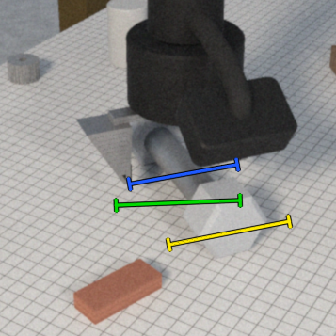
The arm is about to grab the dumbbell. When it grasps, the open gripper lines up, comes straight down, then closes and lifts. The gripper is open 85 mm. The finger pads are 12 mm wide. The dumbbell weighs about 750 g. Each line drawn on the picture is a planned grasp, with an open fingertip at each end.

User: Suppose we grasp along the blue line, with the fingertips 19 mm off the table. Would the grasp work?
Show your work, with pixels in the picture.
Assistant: Open fingertips: (129, 184) and (237, 164)
Way in: clear.
The fingers overlap it by 15 mm from their tips.
Width at the pads: 24 mm
Once gripped, the pads press on it head-on.
Weight: about 750 g
Center of mass: (184, 171), 1 mm horizontally from the middle of where it's gripped
The pads can hold that.
Answer: Yes.
